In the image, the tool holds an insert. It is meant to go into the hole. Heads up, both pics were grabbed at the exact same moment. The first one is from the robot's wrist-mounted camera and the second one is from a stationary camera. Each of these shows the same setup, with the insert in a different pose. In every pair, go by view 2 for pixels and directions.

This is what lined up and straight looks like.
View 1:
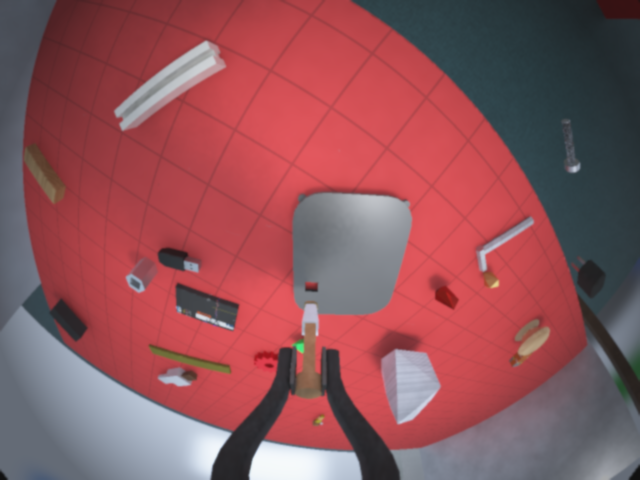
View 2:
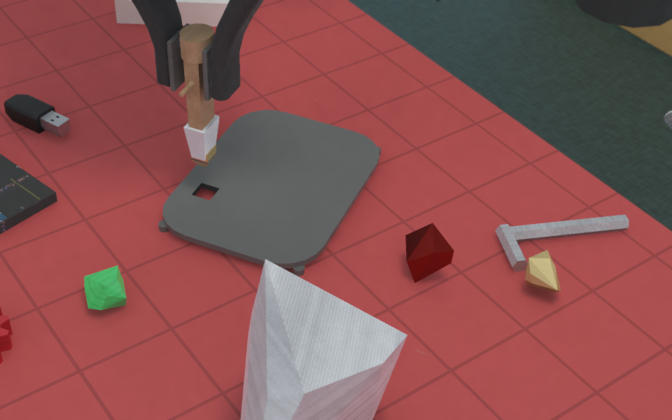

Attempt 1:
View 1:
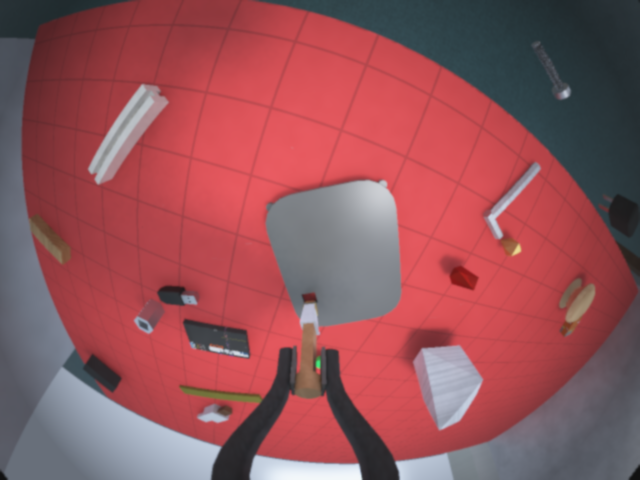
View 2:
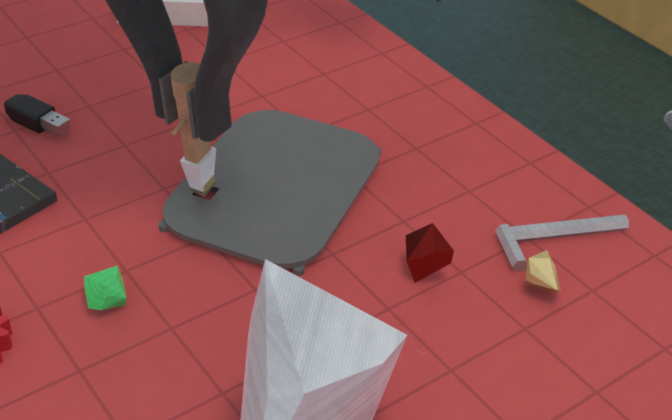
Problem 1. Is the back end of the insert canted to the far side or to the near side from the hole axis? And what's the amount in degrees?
near side, 3°

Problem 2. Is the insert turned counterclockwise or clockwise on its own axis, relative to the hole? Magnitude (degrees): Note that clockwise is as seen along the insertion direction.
clockwise, 3°

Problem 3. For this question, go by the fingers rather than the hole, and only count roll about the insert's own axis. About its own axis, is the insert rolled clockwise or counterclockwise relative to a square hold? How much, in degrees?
counterclockwise, 11°
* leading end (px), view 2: (203, 192)
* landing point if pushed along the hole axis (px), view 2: (203, 195)
